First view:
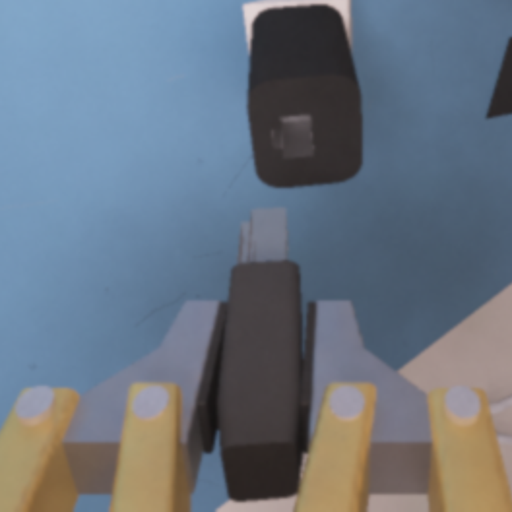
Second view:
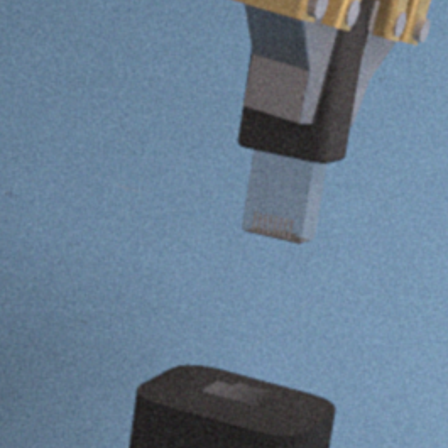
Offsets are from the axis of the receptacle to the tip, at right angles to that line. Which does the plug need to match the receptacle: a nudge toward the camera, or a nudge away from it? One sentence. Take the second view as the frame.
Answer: It needs a nudge toward the camera.
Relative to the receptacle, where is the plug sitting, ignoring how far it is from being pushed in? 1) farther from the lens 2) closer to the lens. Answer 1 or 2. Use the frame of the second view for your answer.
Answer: 1
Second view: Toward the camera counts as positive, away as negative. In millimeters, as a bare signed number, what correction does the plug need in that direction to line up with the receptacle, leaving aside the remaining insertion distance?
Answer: 5.9
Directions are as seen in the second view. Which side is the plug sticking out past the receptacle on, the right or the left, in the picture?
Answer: right
